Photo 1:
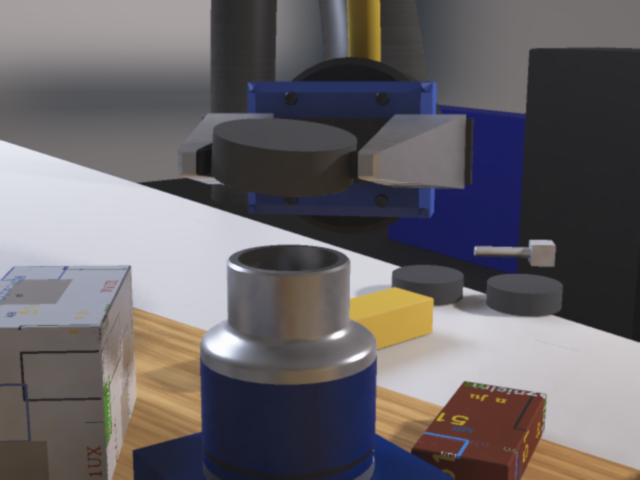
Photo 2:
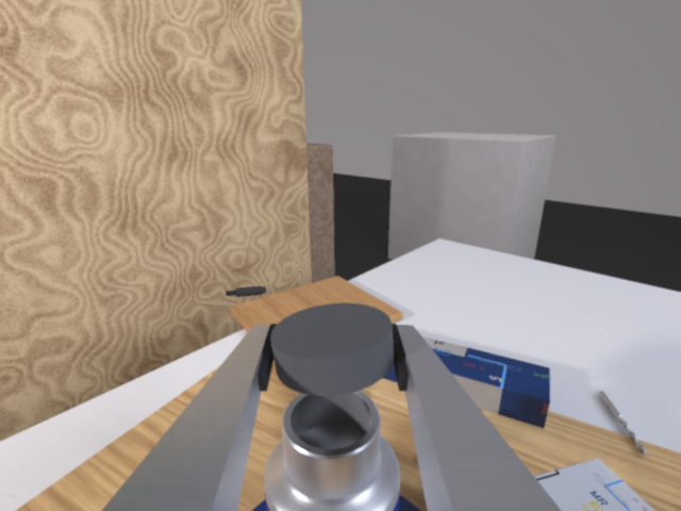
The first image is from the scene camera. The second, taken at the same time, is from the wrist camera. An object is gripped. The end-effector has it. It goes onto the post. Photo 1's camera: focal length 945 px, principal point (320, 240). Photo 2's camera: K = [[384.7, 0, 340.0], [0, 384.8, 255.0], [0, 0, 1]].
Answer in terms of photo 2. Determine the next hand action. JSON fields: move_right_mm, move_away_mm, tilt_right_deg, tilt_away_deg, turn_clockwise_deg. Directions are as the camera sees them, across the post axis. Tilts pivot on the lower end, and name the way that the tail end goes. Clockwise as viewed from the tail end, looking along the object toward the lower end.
{"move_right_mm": -1.7, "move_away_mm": -0.4, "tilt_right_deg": 5, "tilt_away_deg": -5, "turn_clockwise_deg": 0}
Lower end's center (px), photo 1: (282, 176)
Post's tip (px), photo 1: (288, 258)
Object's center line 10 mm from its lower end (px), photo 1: (284, 142)
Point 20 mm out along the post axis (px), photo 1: (288, 189)
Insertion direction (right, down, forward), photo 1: [-0.01, 0.97, 0.23]
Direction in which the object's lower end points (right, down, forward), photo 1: [-0.08, 0.94, 0.32]
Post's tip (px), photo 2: (331, 416)
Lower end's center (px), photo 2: (335, 360)
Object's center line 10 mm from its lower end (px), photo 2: (331, 333)
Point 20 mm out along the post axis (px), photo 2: (330, 369)
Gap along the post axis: 23.5 mm
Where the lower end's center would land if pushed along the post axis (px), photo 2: (335, 415)
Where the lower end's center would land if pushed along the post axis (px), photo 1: (282, 258)
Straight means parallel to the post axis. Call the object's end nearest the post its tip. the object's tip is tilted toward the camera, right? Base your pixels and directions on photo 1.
no
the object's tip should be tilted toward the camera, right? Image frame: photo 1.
yes
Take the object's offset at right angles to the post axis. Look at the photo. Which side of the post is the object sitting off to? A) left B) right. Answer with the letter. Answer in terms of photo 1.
A
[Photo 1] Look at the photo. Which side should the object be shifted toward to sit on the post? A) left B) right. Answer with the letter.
B
